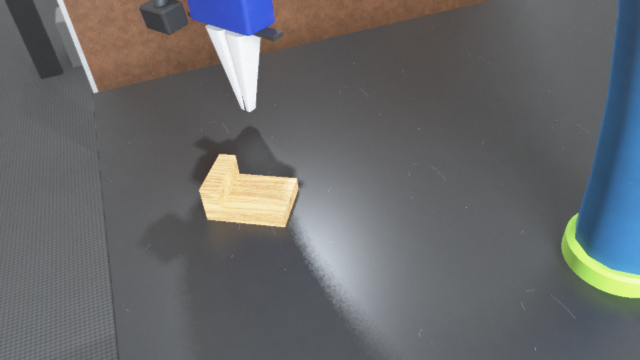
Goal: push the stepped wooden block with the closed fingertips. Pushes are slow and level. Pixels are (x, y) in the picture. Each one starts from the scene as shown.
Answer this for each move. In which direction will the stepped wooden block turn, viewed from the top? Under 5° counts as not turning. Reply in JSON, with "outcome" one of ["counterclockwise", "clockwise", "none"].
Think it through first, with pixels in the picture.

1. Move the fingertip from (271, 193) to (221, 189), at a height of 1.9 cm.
Center of mass: (244, 194)
Looking along the push, its line passes 0.2 cm left of the center of mass.
That leaves almost no lever to turn it.
Answer: {"outcome": "none"}

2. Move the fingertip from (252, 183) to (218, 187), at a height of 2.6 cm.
Center of mass: (244, 194)
The line of the push goes through the center of mass.
That leaves almost no lever to turn it.
Answer: {"outcome": "none"}

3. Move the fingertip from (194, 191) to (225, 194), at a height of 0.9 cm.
Center of mass: (244, 194)
Looking along the push, its line passes 0.1 cm left of the center of mass.
That leaves almost no lever to turn it.
Answer: {"outcome": "none"}

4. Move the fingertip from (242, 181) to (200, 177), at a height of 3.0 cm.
Center of mass: (244, 194)
Looking along the push, its line passes 0.1 cm left of the center of mass.
That leaves almost no lever to turn it.
Answer: {"outcome": "none"}
